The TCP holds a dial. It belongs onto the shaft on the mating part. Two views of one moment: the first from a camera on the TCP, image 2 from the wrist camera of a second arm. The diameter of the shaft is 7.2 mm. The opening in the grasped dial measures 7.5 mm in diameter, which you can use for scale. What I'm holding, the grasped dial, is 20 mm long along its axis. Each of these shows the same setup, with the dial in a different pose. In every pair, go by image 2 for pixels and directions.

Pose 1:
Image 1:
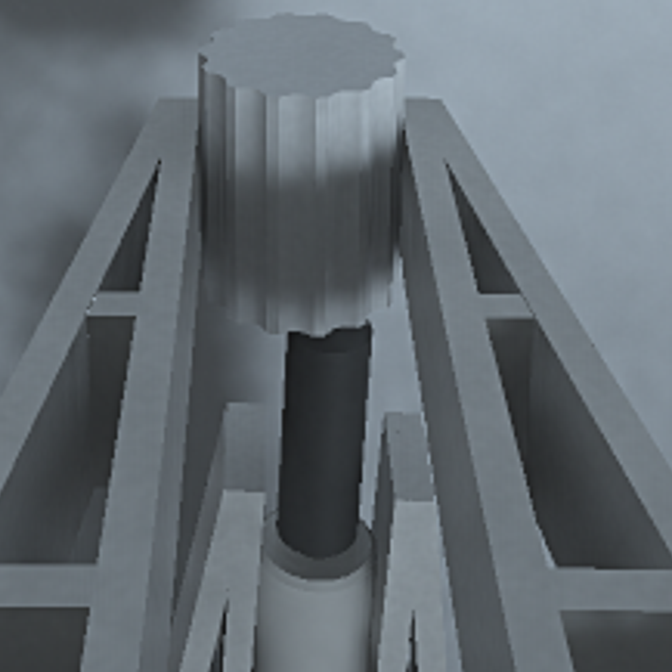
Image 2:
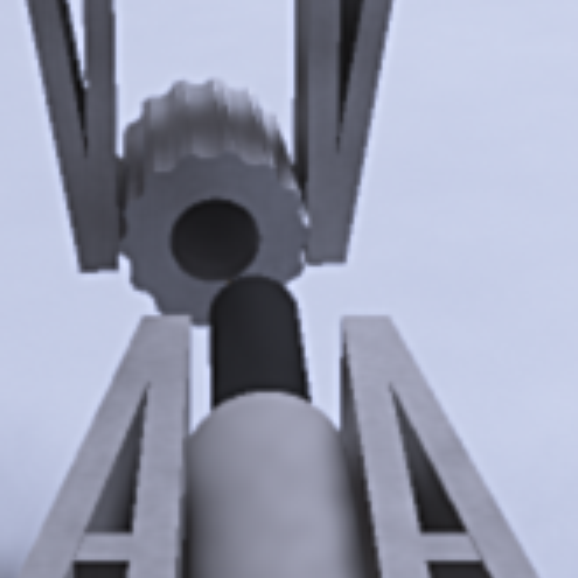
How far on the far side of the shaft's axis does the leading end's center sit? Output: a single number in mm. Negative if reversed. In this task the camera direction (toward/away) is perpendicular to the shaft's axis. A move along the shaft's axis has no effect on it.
-3.7
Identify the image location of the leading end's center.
(215, 240)

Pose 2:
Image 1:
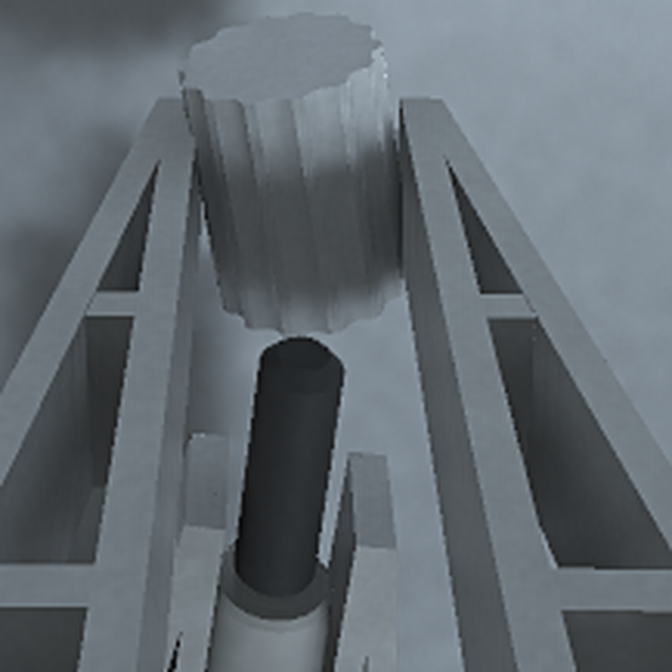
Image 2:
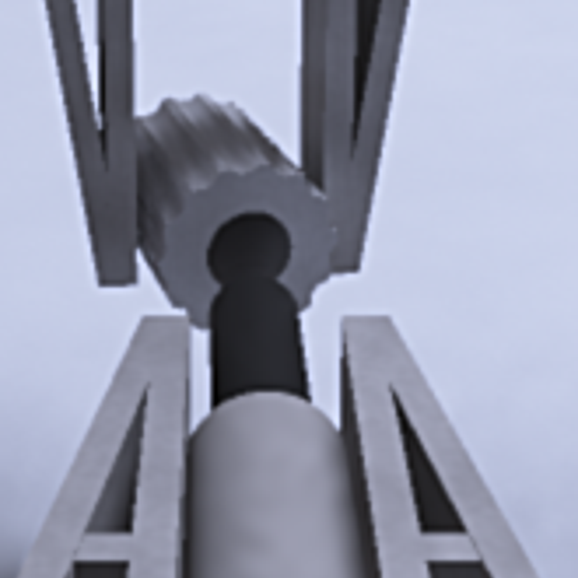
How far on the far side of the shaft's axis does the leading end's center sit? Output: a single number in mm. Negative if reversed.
-1.3
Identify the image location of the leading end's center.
(249, 252)

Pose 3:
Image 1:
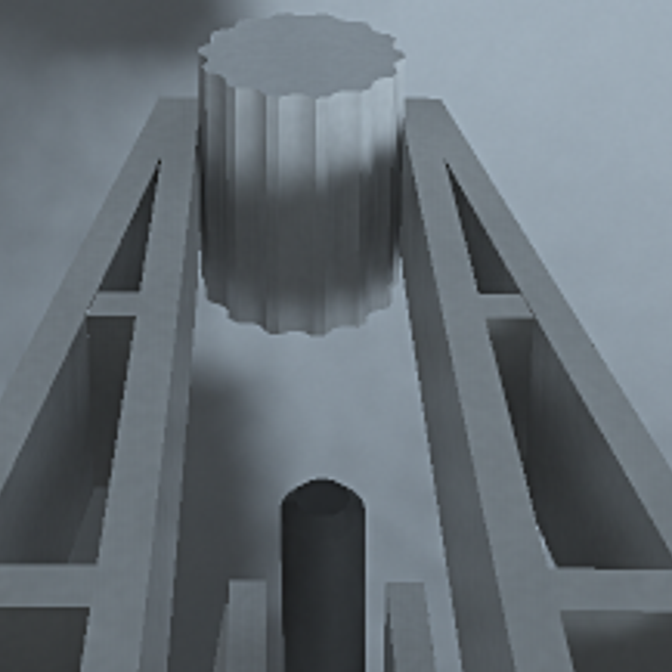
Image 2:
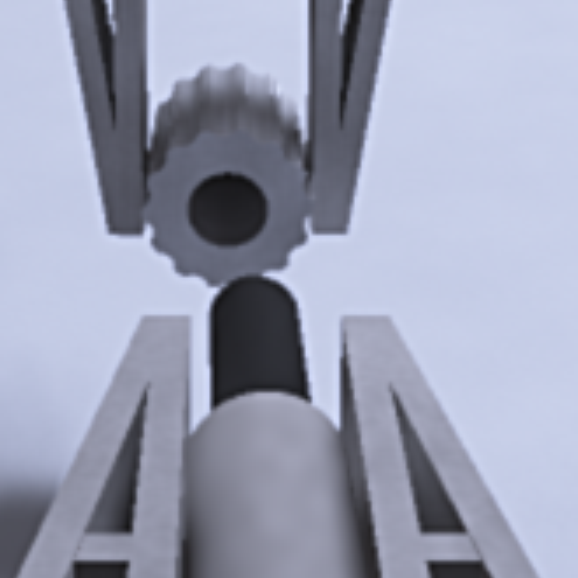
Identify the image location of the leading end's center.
(227, 210)
